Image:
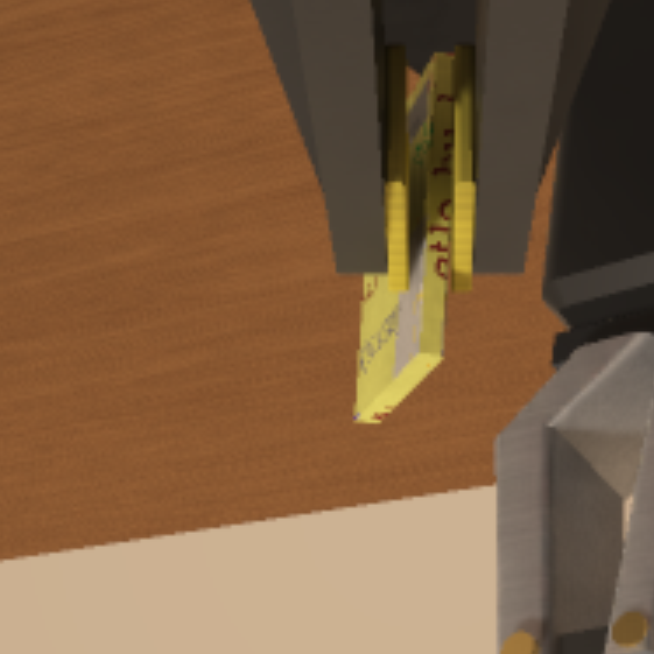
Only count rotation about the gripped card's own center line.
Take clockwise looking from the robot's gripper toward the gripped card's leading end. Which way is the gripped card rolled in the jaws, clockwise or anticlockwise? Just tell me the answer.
Clockwise
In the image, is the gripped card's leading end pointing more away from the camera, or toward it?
Away
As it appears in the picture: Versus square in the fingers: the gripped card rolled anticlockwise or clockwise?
Clockwise
